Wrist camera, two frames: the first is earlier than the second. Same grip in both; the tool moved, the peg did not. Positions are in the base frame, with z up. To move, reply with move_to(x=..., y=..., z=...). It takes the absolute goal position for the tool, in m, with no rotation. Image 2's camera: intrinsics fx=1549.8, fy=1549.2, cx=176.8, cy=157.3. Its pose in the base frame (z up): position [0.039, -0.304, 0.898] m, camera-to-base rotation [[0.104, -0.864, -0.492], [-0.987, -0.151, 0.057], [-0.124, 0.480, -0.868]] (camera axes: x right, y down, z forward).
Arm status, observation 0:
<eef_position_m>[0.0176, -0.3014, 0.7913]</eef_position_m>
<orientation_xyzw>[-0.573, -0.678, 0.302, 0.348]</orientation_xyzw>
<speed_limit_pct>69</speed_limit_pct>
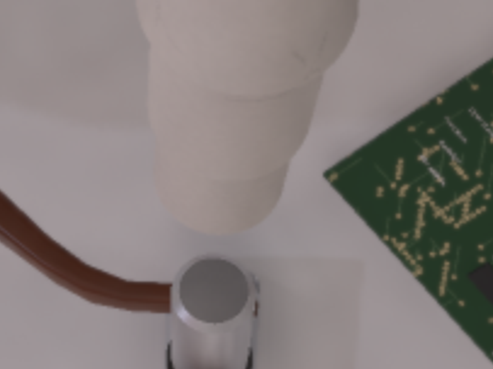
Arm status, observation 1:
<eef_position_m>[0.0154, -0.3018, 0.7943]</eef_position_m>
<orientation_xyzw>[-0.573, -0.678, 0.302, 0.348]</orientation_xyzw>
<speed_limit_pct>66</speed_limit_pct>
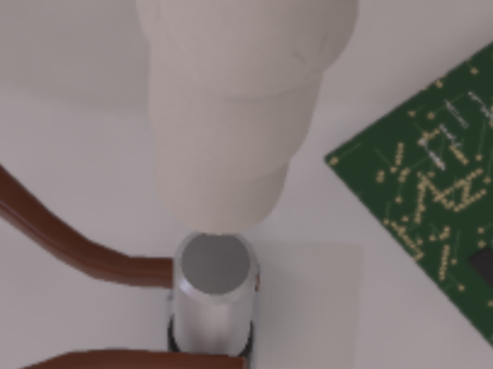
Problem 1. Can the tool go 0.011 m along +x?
move_to(x=0.0264, y=-0.3018, z=0.7943)
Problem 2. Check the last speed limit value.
66%
